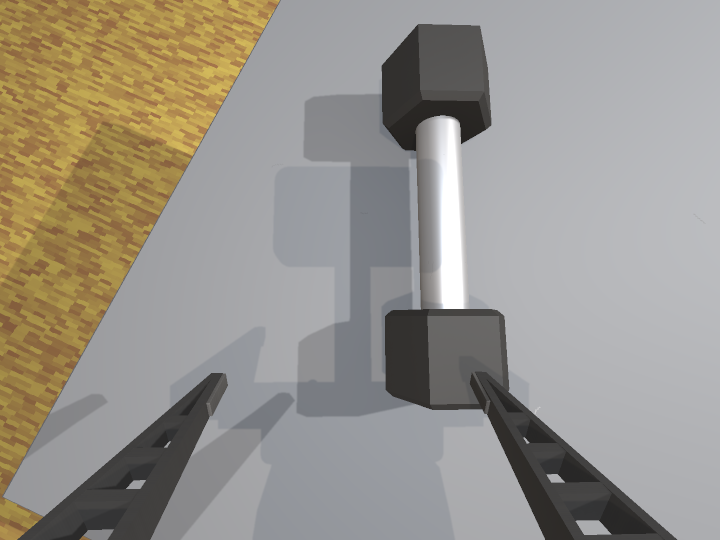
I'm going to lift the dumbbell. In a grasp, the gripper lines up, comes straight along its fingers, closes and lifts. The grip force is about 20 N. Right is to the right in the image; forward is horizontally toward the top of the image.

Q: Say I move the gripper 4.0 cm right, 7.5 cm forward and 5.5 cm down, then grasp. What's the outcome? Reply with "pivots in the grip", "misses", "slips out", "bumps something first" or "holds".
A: holds

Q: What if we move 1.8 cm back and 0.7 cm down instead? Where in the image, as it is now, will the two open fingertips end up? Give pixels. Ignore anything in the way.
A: (231, 427) and (466, 424)

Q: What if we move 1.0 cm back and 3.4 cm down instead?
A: (254, 387) and (444, 386)

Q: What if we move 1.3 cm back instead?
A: (225, 416) and (471, 414)

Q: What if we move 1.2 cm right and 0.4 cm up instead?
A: (258, 381) and (509, 379)

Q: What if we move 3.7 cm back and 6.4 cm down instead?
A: (268, 428) and (430, 426)

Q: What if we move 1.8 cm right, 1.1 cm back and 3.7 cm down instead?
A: (294, 387) and (479, 386)

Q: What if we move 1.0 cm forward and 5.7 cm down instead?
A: (268, 339) and (430, 339)

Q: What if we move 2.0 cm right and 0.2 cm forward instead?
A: (283, 373) and (523, 371)
